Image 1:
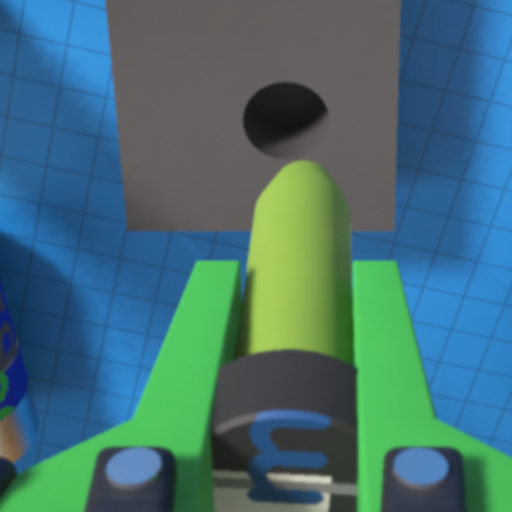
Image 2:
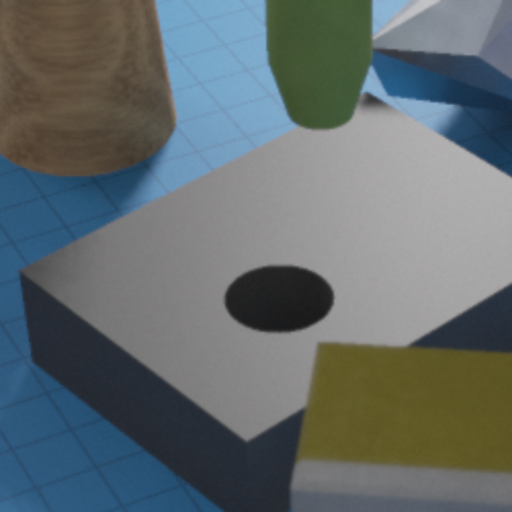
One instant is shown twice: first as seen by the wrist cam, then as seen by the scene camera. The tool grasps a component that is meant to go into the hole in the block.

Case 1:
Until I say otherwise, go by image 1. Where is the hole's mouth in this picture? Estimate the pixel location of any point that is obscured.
[286, 121]

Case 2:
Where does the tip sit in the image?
[304, 186]

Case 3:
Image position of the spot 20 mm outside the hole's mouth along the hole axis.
[280, 175]

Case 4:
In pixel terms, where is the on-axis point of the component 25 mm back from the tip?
[298, 285]

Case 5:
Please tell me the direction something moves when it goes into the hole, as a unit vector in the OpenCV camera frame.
[0.00, -0.39, 0.92]

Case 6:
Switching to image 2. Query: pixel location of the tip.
[320, 111]

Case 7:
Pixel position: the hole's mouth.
[279, 298]

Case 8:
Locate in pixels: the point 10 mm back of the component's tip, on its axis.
[319, 46]

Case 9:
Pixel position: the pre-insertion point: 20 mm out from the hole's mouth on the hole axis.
[274, 185]

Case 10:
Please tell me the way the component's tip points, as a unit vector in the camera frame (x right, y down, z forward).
[-0.01, 0.69, 0.72]

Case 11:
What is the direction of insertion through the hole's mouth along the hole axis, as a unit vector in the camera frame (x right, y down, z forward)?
[-0.01, 0.69, 0.72]

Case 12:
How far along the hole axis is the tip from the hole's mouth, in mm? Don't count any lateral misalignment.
32.0 mm

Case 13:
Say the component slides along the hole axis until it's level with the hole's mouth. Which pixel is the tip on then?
[324, 297]

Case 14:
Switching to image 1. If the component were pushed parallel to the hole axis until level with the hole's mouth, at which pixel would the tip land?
[309, 96]

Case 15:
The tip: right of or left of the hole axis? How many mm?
3.9 mm right

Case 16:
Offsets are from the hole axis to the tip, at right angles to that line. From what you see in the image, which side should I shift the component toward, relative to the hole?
The left

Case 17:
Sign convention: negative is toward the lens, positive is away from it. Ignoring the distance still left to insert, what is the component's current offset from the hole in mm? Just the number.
-5.4

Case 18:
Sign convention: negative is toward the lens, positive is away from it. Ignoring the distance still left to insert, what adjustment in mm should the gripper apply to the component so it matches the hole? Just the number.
5.4

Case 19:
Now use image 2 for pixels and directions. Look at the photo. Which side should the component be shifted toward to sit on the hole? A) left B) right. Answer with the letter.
A

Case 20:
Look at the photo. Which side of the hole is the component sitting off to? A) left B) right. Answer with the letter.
B
